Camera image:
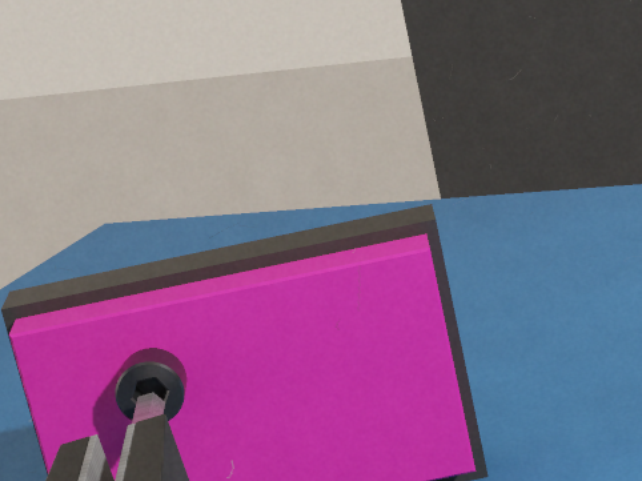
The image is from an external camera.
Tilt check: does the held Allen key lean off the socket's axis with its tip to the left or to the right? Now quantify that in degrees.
0.0 deg
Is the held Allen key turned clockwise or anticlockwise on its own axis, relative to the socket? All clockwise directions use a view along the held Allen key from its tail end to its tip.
anticlockwise
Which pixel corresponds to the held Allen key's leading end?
x=150, y=406
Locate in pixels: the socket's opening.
x=149, y=394
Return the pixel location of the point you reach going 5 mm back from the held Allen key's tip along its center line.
x=148, y=416
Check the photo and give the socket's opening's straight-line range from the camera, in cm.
34.6 cm
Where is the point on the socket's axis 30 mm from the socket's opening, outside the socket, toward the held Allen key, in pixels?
x=136, y=459
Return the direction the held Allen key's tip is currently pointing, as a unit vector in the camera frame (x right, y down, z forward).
[-0.10, -0.28, 0.95]
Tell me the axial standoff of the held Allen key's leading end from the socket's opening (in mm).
3.9
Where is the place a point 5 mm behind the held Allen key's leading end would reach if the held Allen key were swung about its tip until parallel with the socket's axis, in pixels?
x=148, y=416
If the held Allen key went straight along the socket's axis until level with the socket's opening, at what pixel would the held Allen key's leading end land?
x=151, y=398
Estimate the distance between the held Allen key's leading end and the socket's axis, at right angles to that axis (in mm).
0.8
